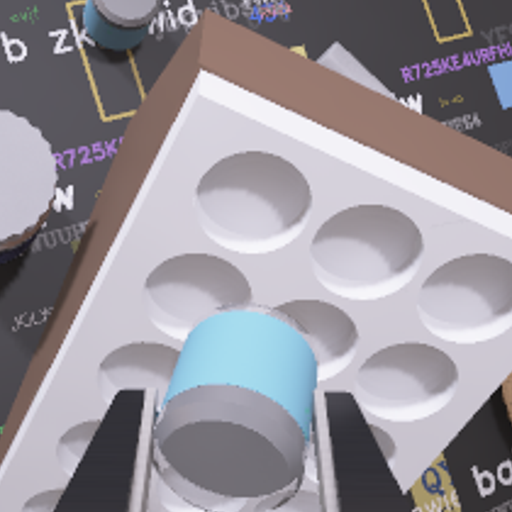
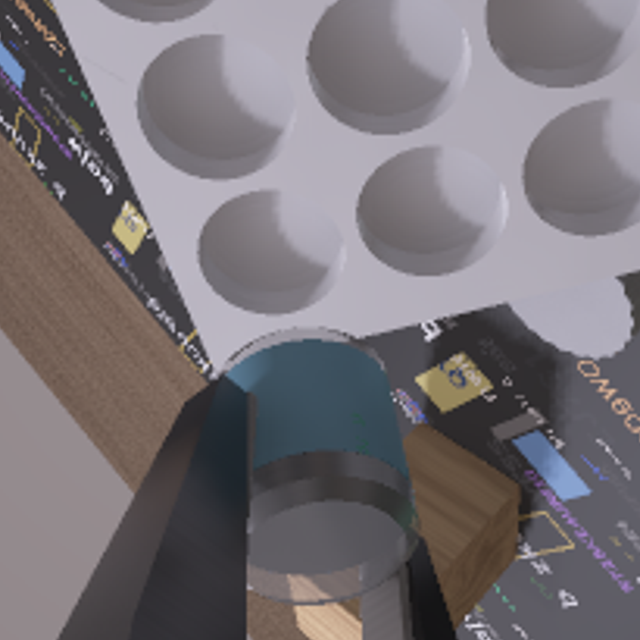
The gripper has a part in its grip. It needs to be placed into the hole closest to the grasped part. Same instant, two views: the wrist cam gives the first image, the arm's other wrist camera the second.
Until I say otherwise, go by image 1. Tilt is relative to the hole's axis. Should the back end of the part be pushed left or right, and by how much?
Right, 10°
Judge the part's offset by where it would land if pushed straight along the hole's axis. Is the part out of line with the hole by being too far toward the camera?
No
